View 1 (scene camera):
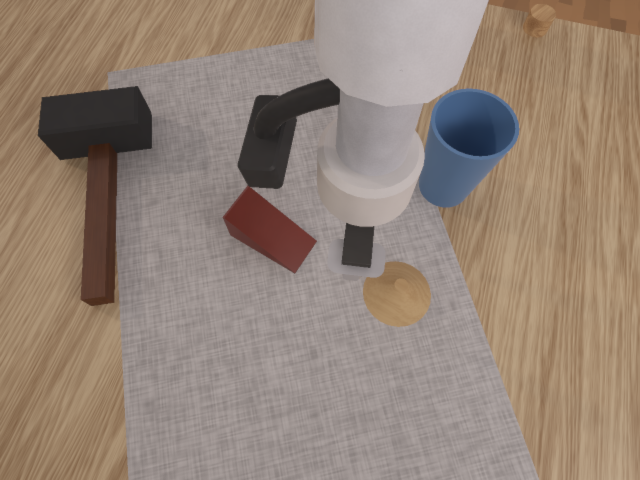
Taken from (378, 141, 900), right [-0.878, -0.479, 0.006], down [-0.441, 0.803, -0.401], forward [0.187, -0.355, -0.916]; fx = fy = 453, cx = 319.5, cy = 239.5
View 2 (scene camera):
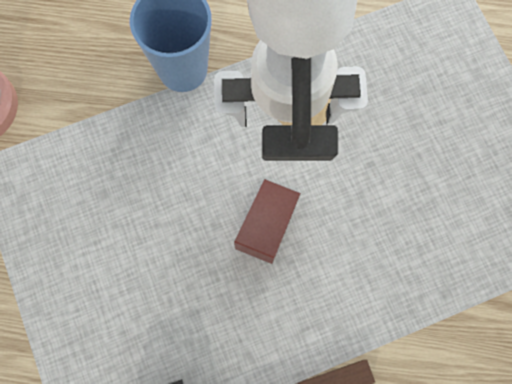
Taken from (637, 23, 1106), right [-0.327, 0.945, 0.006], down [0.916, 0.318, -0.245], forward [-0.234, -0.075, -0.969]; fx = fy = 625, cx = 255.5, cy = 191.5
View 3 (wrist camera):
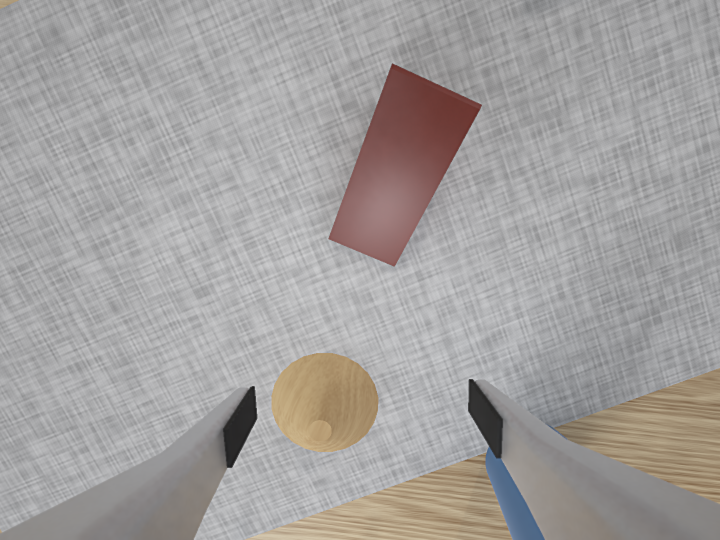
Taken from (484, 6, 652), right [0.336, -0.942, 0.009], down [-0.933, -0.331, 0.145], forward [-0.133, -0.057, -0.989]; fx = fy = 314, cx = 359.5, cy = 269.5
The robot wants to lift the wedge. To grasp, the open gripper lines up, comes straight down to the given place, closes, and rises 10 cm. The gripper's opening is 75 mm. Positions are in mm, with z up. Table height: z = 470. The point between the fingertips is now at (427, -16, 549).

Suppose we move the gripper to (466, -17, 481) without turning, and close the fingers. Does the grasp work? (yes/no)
no

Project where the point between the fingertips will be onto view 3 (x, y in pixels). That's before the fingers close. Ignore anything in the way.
(385, 268)

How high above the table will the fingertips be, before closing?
11 mm

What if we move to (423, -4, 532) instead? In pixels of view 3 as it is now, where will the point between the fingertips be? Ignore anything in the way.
(329, 375)

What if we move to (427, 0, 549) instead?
(320, 384)

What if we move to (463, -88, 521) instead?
(542, 341)

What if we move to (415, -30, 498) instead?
(378, 373)

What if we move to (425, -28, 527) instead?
(386, 383)

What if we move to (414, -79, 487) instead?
(458, 393)

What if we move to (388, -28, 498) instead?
(357, 417)

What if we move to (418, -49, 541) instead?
(433, 431)
